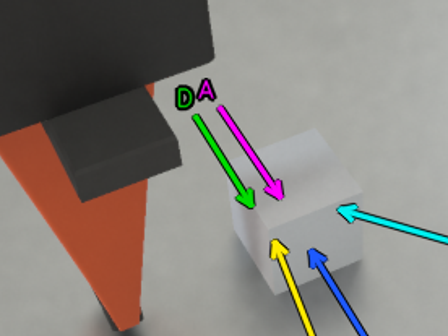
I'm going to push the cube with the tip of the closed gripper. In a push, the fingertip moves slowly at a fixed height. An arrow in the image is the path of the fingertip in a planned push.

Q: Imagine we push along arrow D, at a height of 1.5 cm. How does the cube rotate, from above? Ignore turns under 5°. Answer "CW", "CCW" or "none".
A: CCW
